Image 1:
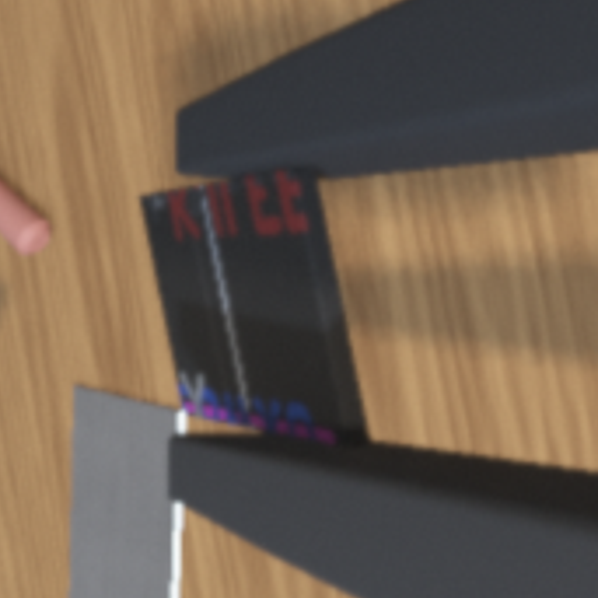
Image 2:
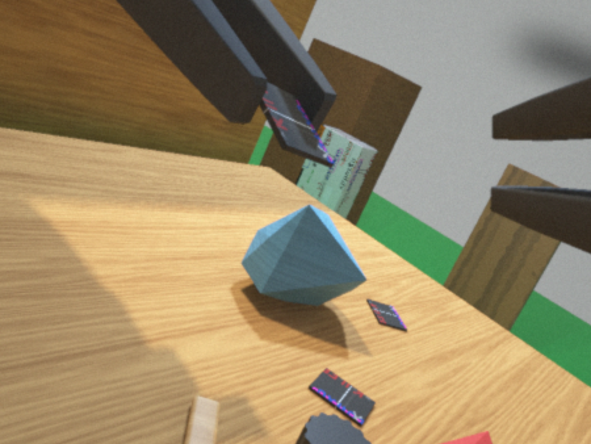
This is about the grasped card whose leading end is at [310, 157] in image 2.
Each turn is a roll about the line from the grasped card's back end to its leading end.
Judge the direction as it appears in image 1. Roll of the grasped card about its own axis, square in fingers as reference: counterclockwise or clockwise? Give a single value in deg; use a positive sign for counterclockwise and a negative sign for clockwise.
13
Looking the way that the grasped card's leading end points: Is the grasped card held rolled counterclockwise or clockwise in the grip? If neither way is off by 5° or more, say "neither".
counterclockwise
